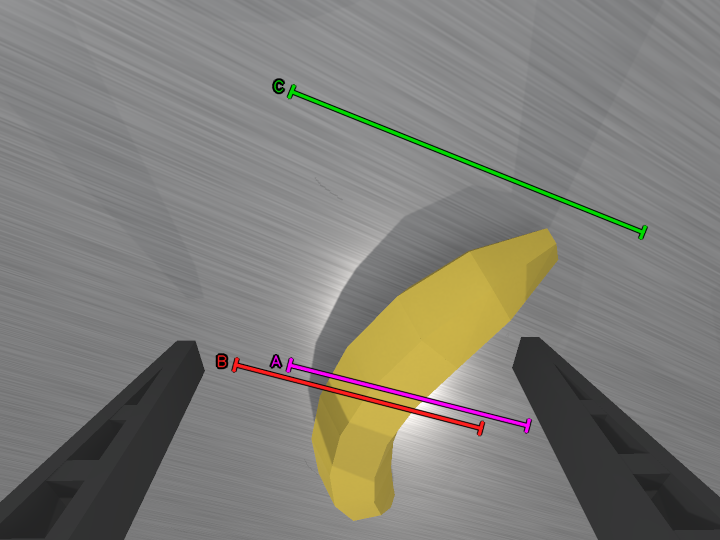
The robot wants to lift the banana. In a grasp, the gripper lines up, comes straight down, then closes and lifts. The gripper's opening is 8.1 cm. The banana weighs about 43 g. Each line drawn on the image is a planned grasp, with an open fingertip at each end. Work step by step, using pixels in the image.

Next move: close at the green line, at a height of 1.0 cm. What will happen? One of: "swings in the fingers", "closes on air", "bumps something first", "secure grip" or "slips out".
Open fingertips: (291, 91) and (642, 232)
Way in: clear.
Between the pads: nothing. They close 0.6 cm to the side of it.
Answer: closes on air
